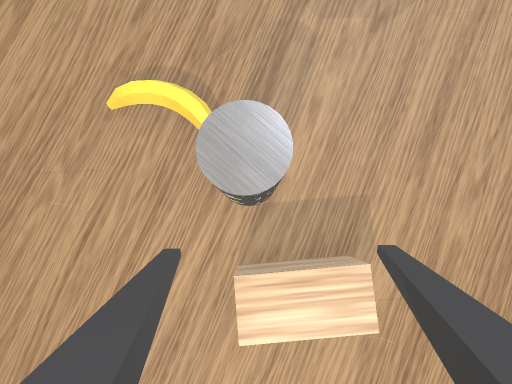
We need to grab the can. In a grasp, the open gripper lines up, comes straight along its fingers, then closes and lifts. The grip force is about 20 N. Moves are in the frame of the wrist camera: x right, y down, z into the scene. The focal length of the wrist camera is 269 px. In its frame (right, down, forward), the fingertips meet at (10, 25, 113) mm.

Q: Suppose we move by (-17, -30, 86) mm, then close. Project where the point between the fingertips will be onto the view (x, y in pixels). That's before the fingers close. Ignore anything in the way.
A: (246, 184)

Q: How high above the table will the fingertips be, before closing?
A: 102 mm

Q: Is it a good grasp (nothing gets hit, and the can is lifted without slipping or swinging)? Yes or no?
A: No
